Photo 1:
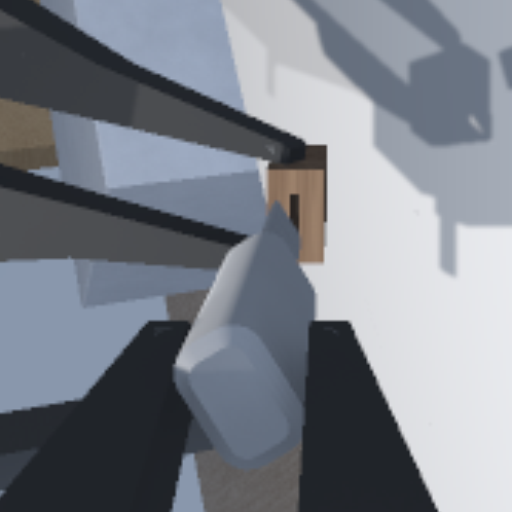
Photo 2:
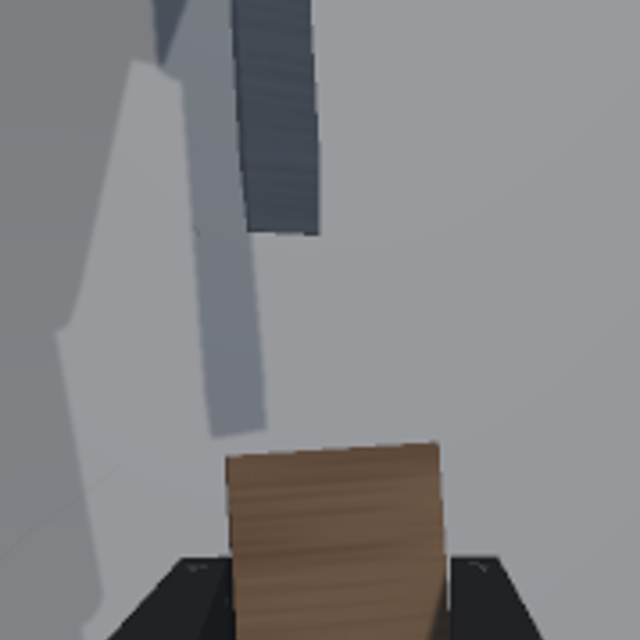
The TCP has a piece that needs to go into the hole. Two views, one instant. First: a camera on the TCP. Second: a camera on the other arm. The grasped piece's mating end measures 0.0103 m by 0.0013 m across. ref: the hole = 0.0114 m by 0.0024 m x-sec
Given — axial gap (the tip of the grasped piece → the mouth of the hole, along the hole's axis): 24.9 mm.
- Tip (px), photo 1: x=287, y=218
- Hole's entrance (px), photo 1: x=294, y=216
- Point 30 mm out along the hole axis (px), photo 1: x=290, y=238
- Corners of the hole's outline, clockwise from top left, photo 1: x=290, y=194, x=299, y=194, x=299, y=239, x=290, y=239
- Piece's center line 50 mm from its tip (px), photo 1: x=276, y=261
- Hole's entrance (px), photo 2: x=328, y=449
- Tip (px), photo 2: x=284, y=233
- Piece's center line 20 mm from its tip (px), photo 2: x=274, y=61
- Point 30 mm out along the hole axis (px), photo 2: x=312, y=189
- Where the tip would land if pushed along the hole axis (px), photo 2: x=297, y=451
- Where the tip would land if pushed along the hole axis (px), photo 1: x=292, y=202

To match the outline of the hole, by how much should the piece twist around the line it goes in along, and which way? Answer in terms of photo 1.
Clockwise, 32°.

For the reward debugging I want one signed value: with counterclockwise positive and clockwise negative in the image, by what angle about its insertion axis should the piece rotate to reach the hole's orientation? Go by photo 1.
-32°

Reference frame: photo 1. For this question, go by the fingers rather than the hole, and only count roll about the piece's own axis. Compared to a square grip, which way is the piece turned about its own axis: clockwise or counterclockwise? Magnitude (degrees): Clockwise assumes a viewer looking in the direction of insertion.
Counterclockwise, 32°

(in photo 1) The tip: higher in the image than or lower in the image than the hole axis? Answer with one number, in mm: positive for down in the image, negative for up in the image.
-4
